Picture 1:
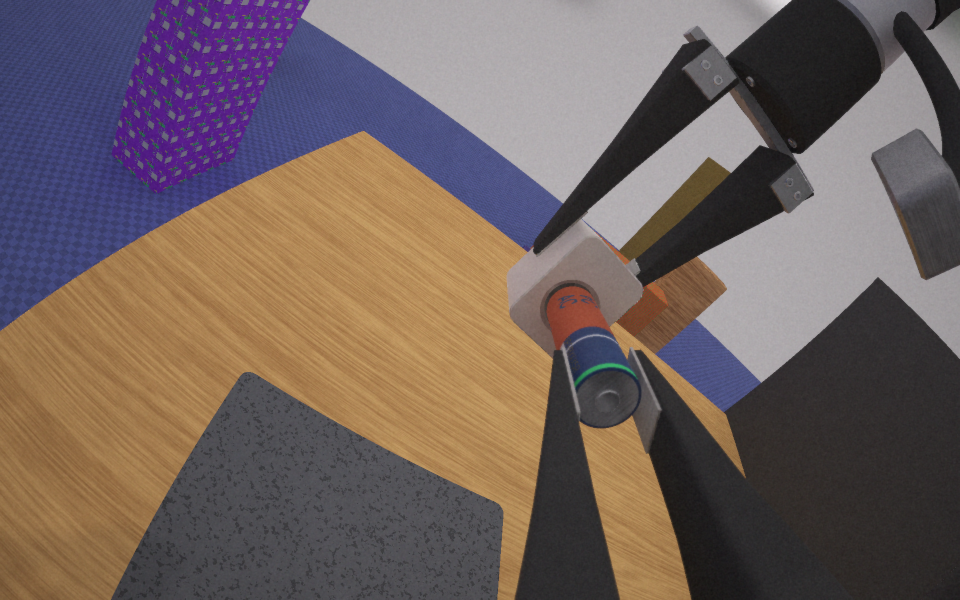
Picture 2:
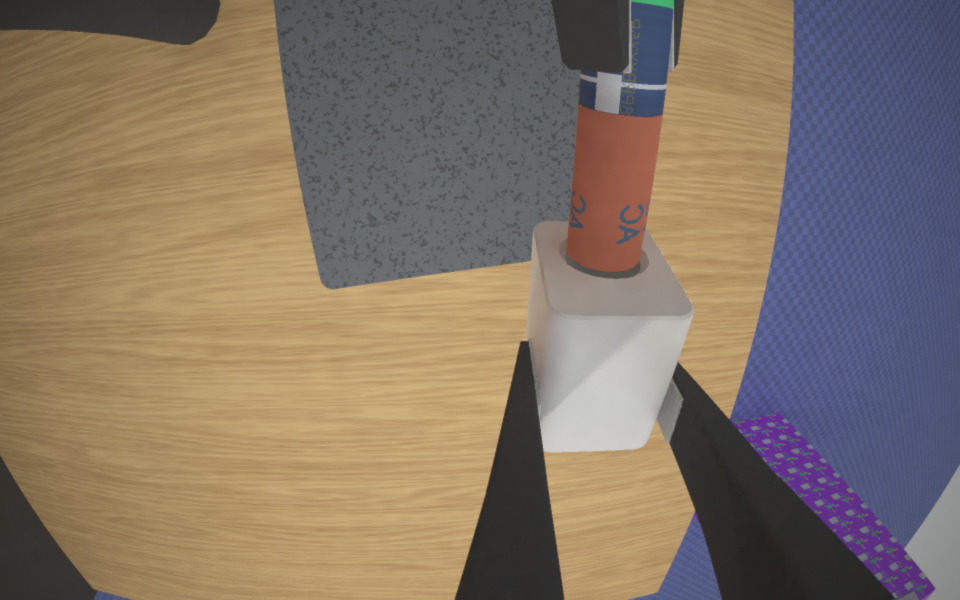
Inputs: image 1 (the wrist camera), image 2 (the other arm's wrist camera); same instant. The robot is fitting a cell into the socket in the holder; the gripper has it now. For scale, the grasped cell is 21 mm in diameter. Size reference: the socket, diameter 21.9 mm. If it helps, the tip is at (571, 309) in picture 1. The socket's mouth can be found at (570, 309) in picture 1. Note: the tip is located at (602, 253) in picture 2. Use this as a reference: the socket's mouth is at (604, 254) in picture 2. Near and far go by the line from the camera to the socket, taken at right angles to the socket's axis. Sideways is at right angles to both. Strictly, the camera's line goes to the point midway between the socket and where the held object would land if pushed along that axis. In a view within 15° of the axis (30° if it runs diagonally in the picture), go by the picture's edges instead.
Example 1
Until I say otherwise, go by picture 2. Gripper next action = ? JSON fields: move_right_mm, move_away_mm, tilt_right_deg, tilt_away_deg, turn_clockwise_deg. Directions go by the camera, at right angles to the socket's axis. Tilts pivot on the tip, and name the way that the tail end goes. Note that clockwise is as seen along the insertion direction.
{"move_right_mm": 0.4, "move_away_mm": 0.2, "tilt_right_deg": 0, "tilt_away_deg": 0, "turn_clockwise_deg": 0}
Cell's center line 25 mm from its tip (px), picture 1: (581, 334)
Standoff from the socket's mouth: 0.2 mm
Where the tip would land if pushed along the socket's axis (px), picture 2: (602, 254)
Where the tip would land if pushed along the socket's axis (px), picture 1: (571, 309)
